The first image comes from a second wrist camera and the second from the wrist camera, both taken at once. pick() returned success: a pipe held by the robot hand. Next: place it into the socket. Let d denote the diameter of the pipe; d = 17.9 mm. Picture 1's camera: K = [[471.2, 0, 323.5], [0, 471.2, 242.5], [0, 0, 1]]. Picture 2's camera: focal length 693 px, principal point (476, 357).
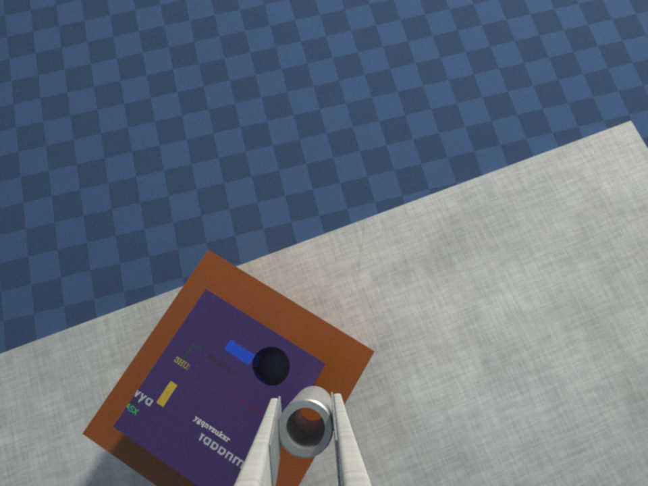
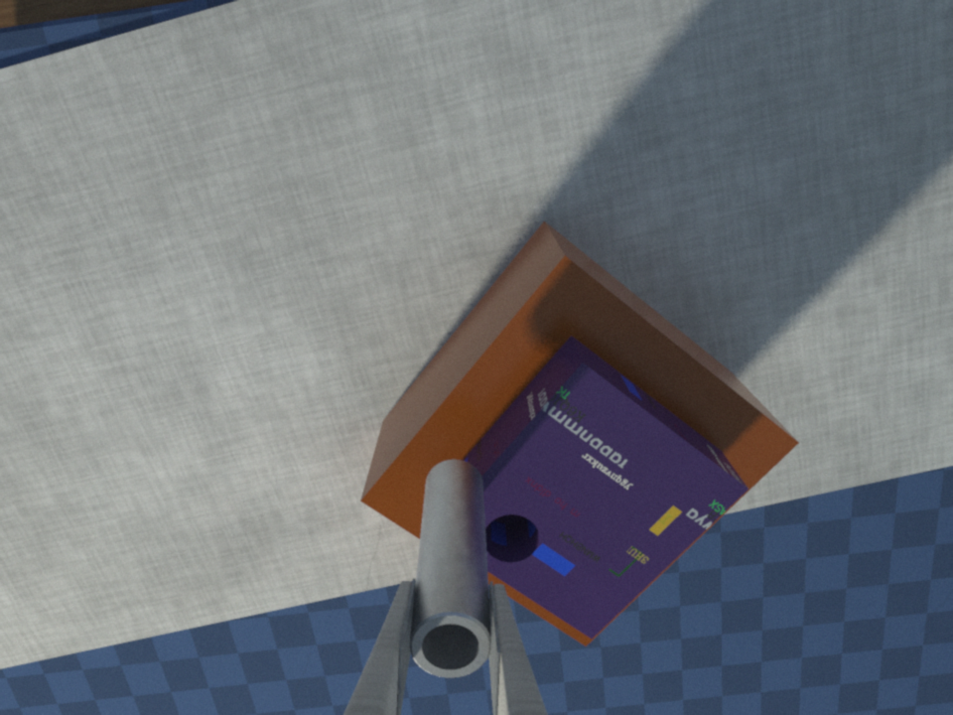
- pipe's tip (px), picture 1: (313, 406)
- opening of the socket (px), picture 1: (270, 366)
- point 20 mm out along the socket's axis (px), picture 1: (265, 366)
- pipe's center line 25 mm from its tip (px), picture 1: (311, 412)
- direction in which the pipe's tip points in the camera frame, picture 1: [0.01, 0.23, 0.97]
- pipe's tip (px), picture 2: (454, 485)
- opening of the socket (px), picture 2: (511, 538)
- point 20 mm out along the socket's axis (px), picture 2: (514, 578)
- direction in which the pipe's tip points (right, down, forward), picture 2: [-0.02, -0.33, 0.94]
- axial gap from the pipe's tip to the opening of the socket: 0.3 mm
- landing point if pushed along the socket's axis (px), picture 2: (454, 484)
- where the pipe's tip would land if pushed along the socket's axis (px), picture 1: (313, 406)
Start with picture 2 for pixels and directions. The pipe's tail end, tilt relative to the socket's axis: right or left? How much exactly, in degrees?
1° right
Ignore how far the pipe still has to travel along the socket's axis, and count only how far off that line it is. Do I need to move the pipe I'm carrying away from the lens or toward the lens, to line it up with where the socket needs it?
I need to move it away from the lens.
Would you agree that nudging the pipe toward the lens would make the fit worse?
Yes
